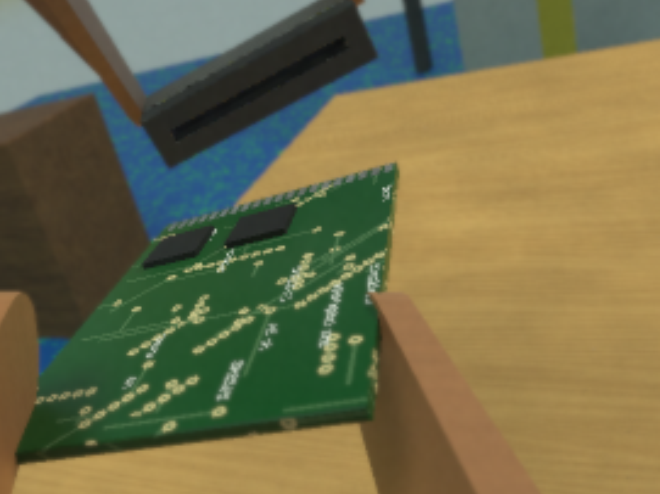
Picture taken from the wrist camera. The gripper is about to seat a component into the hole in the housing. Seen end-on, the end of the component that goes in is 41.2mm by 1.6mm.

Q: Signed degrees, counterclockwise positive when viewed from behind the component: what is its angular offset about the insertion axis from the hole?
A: -7

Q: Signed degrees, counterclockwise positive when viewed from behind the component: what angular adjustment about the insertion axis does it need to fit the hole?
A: +7

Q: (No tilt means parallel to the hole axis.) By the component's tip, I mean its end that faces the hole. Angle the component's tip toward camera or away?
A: toward

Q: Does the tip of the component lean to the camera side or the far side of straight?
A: It leans to the far side, by 7°.

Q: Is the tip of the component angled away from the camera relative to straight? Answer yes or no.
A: yes

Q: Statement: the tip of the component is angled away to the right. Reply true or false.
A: true

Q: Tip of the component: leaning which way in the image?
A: Right

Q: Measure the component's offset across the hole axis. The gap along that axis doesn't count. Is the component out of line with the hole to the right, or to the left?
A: left

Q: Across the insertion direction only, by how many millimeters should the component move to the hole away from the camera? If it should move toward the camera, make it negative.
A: -7.0 mm

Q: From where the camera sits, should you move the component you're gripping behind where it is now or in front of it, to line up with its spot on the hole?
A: In front

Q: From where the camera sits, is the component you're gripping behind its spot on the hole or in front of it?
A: Behind

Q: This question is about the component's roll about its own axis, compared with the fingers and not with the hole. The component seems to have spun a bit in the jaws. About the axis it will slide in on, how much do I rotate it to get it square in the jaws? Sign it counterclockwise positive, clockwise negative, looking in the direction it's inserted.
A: -22°

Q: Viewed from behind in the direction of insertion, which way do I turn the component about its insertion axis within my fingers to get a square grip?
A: Clockwise

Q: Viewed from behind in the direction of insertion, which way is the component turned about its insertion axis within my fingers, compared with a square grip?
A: Anticlockwise
